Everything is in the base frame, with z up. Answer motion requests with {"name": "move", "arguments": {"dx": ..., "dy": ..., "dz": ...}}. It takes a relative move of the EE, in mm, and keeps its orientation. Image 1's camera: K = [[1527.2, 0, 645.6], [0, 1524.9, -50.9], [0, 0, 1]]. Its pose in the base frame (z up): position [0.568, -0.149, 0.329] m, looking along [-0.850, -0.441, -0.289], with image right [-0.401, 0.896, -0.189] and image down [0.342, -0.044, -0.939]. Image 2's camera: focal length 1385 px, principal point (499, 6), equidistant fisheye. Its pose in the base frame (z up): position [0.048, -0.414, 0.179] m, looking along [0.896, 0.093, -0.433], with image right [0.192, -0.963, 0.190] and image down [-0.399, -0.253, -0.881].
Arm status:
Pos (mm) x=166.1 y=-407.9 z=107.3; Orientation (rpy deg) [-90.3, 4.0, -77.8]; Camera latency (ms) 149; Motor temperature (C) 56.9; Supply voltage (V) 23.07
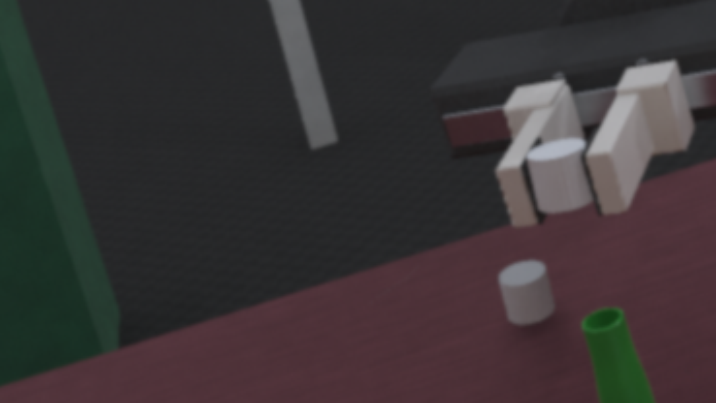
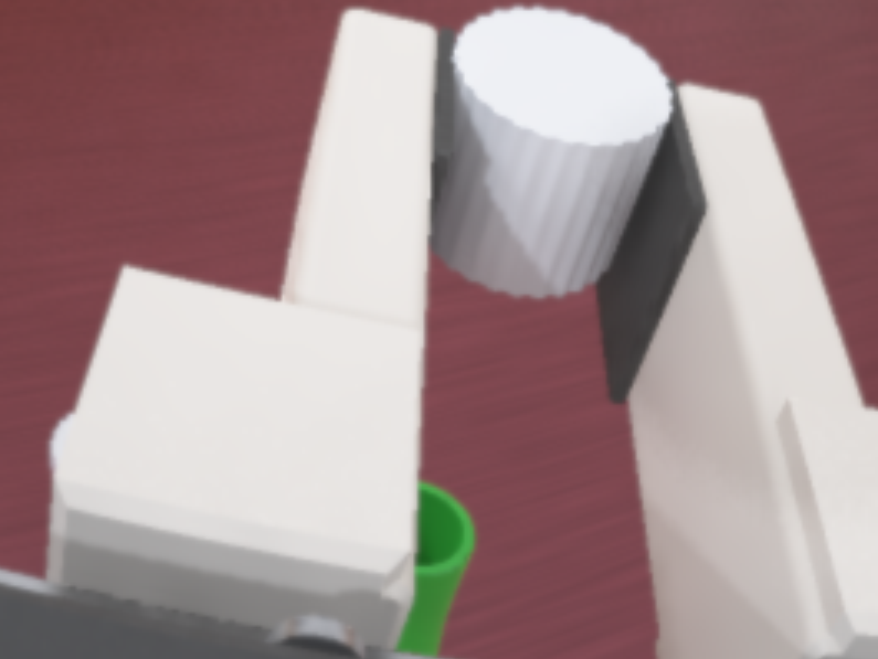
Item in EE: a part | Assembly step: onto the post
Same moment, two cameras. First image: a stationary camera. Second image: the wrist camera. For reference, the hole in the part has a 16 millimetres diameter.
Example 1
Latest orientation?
[-90.3, 4.0, -77.8]
